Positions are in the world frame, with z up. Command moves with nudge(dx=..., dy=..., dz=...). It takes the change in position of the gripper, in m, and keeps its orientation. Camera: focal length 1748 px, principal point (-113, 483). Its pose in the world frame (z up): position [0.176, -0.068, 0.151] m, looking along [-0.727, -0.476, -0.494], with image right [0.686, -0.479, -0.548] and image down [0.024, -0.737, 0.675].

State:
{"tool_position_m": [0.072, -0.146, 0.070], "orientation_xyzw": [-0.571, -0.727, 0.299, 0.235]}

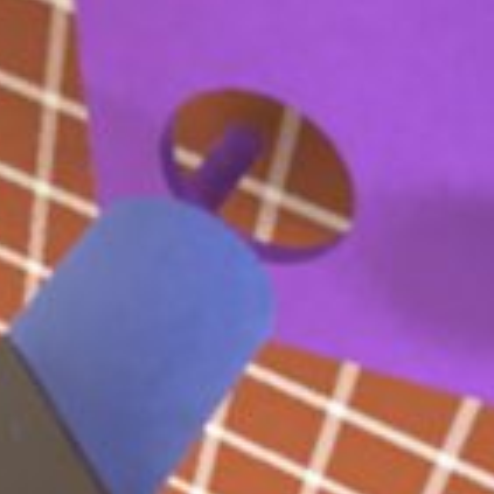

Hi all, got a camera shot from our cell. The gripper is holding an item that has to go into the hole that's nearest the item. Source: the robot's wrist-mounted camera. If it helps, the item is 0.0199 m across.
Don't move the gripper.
nudge(dx=0.000, dy=0.000, dz=0.000)

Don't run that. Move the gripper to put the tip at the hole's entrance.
nudge(dx=0.000, dy=0.000, dz=-0.016)

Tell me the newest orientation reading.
[-0.571, -0.727, 0.299, 0.235]
